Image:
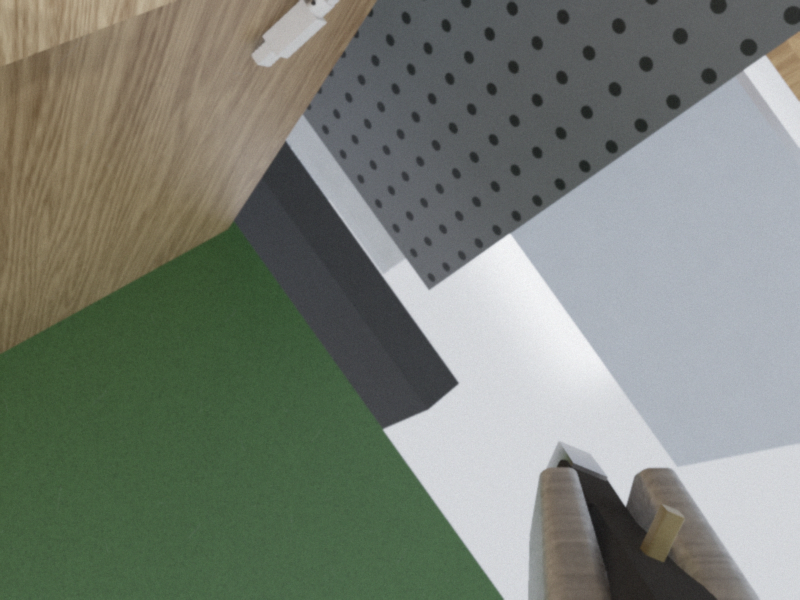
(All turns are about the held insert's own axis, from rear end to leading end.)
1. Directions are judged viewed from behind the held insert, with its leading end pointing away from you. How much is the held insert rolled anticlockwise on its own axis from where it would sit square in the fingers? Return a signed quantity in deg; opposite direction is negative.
-23
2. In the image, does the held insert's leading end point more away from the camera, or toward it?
away
